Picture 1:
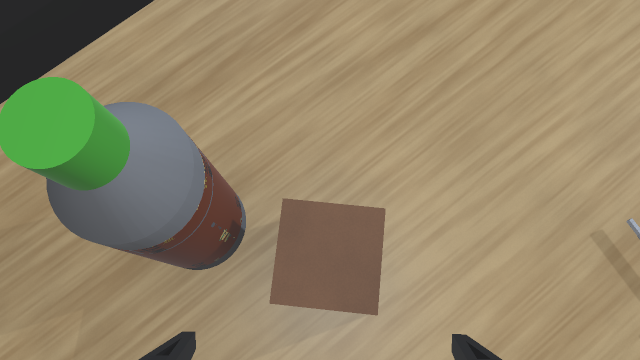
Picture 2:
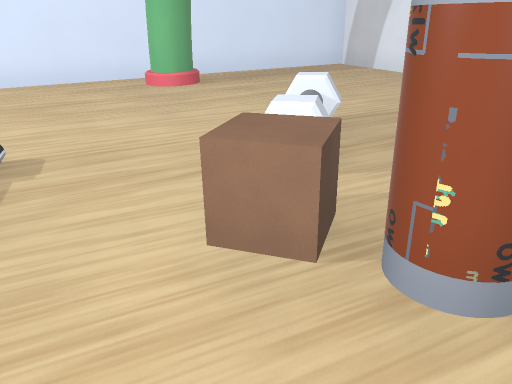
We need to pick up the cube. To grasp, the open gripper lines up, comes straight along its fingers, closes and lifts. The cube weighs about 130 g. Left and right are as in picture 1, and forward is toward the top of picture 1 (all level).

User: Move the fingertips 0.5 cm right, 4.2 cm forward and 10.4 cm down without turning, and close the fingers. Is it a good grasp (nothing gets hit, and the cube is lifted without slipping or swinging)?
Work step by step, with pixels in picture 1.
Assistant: Open fingertips: (257, 253) and (413, 254)
Their height above the table: 1.5 cm
Way in: clear.
The fingers overlap it by 4.3 cm from their tips.
Width at the pads: 5.3 cm
Once gripped, the pads press on it head-on.
Weight: about 130 g
Center of mass: (329, 260)
The pads can hold that.
Answer: Yes
